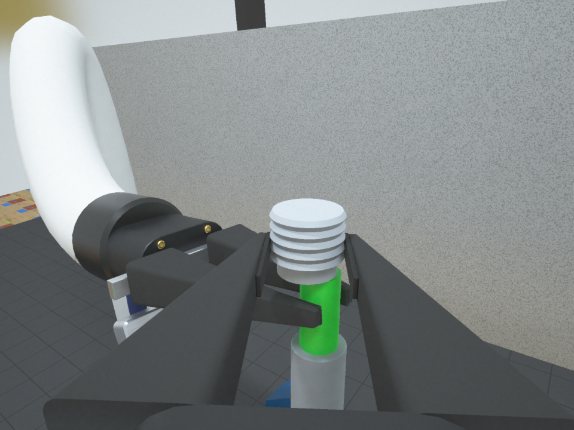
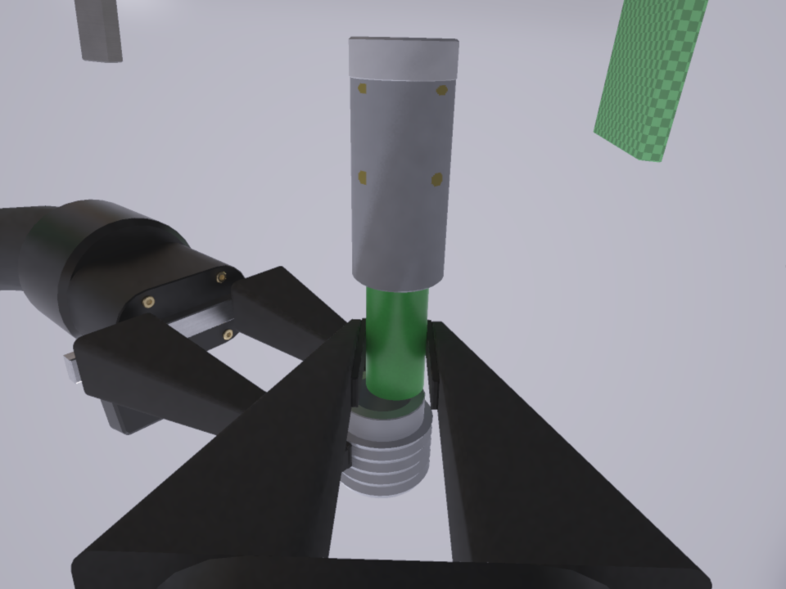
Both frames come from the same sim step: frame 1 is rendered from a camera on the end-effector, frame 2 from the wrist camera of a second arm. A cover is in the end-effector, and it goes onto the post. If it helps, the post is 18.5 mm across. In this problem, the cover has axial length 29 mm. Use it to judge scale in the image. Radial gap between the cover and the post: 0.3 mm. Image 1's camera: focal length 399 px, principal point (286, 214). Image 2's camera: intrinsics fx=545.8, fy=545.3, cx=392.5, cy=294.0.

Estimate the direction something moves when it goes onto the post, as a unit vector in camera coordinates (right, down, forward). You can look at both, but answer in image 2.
[0.02, -0.91, -0.42]
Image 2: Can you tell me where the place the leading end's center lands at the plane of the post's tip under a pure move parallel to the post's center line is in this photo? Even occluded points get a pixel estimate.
(382, 391)
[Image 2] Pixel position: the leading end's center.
(382, 392)
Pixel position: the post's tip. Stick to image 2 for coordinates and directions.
(395, 383)
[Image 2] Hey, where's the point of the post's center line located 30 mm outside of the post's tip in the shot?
(393, 456)
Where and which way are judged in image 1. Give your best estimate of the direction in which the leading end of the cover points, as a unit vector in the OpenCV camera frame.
[0.00, 0.94, 0.33]
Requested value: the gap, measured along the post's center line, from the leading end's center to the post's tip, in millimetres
0.5 mm
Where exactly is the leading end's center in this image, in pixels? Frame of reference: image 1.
(306, 270)
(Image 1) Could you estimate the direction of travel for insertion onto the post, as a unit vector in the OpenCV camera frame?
[0.00, 0.95, 0.32]
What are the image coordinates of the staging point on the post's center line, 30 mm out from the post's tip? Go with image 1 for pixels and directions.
(322, 207)
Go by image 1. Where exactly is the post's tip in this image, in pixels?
(320, 271)
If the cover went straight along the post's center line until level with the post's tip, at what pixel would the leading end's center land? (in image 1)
(306, 271)
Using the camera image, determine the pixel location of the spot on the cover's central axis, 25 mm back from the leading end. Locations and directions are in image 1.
(307, 217)
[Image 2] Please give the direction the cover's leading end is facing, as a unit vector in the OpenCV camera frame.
[0.03, -0.90, -0.43]
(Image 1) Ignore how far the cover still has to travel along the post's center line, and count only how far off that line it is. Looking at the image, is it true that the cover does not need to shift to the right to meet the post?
No
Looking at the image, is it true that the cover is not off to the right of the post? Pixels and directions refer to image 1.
Yes
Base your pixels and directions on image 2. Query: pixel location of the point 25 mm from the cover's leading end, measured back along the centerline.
(380, 455)
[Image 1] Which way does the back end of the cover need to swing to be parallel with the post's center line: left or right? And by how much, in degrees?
0.0°
